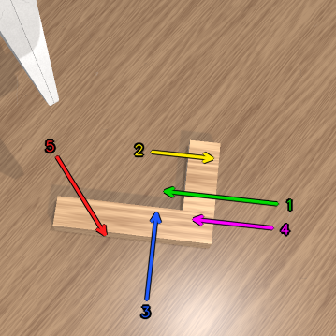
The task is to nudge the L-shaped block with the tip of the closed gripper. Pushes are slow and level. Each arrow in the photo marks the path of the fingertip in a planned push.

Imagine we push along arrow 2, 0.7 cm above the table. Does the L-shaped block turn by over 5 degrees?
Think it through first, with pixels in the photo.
The push goes from (152, 151) to (211, 158).
In the photo, it goes mostly right.
The center of mass is at (155, 208).
The push's line passes above the center of mass.
Pushing right, above the center of mass, turns it clockwise.
Answer: Yes
